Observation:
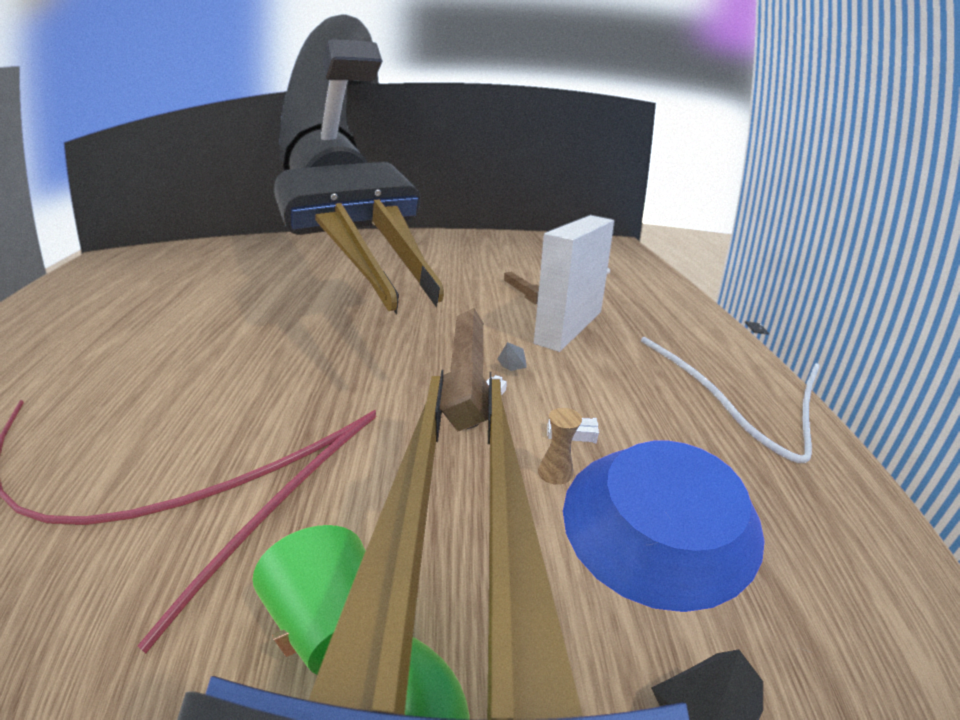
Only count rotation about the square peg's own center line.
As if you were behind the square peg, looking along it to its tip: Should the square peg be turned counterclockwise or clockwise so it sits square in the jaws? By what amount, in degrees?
Clockwise, 31°
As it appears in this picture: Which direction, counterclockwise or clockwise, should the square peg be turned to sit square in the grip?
Clockwise
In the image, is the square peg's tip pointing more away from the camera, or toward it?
Away
